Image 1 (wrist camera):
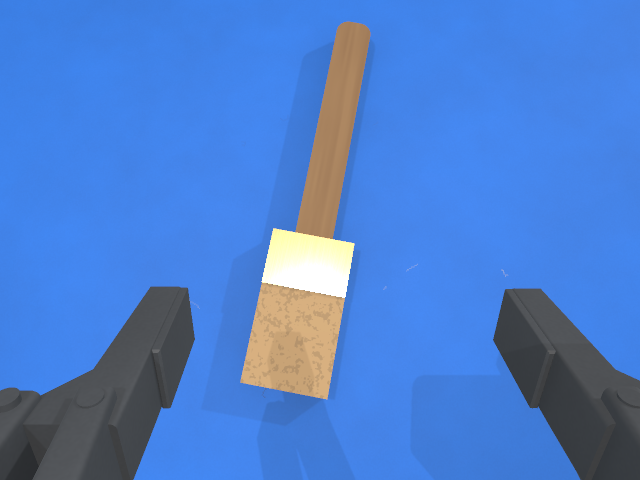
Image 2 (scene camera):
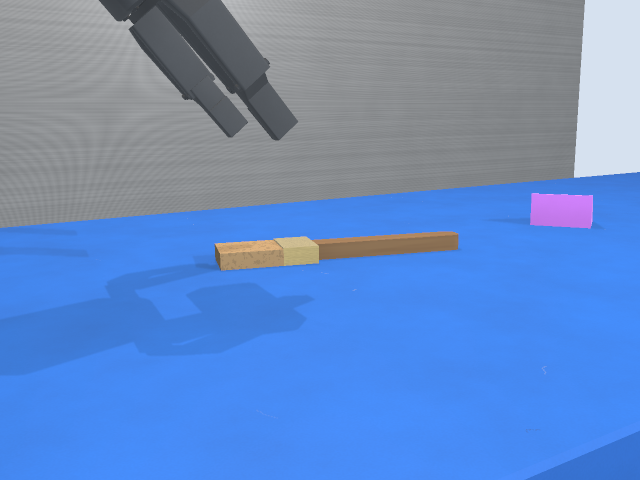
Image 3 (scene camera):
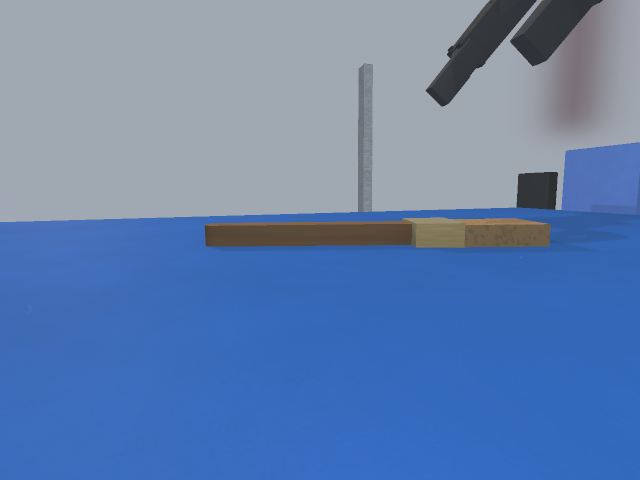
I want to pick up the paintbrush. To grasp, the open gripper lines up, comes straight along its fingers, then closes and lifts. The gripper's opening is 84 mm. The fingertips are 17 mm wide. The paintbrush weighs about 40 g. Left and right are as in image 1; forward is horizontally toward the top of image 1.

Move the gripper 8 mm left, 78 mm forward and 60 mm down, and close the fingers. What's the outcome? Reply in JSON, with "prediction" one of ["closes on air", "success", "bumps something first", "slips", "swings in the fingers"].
{"prediction": "closes on air"}
